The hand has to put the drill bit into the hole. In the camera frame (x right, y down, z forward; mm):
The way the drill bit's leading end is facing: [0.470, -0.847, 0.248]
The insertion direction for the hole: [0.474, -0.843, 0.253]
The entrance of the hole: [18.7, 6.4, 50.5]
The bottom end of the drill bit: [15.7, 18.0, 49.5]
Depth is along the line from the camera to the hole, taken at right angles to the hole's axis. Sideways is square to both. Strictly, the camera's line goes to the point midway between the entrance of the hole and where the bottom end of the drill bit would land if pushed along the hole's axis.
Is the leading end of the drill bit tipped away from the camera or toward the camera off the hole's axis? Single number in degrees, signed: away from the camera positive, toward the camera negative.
0

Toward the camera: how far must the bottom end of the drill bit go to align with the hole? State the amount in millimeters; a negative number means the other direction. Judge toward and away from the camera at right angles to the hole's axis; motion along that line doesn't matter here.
+3.0

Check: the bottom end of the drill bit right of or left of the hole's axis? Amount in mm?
2.1 mm right
